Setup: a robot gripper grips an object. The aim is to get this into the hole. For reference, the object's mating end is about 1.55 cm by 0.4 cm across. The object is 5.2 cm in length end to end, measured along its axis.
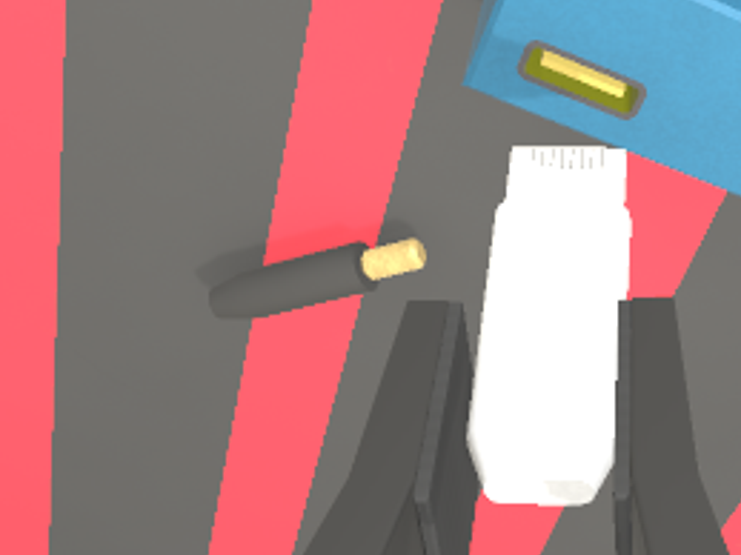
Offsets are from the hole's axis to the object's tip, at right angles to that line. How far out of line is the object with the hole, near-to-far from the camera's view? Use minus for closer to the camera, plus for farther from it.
+4.4 mm
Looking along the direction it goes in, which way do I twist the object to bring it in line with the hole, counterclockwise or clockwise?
Twist it 26° clockwise.
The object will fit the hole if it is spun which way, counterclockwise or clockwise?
clockwise
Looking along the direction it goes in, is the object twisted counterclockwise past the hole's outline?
Yes.
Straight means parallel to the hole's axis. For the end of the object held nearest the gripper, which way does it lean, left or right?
right
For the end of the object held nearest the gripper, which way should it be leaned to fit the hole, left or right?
left
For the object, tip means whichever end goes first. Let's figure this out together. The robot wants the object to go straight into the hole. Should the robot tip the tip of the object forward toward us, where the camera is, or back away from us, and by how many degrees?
Back away from us, 10 degrees.
